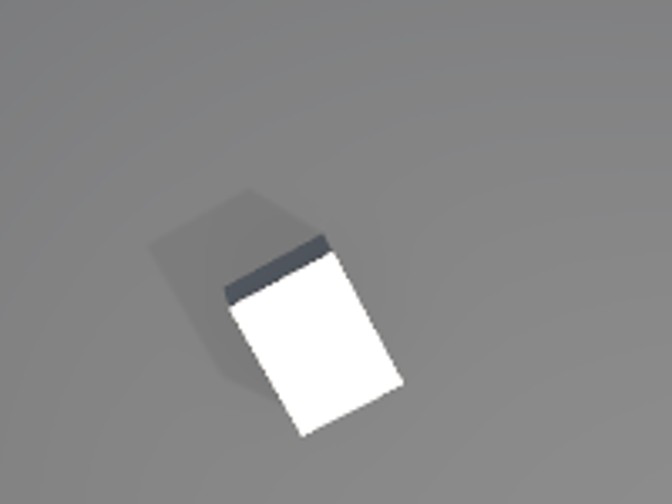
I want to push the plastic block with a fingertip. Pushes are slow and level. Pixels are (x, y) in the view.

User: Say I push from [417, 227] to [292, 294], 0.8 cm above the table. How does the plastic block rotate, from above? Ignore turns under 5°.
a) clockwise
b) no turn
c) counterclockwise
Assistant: c
